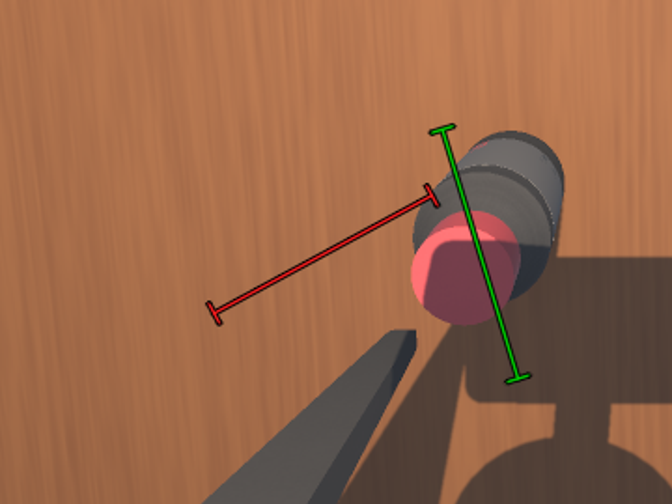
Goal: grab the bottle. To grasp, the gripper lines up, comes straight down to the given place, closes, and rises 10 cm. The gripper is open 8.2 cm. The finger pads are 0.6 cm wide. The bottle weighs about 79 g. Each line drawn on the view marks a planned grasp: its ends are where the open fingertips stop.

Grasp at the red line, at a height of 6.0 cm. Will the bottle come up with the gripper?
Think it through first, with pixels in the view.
Open fingertips: [214, 313] and [431, 195]
Way in: a finger hits the bottle at [441, 203].
Answer: No.
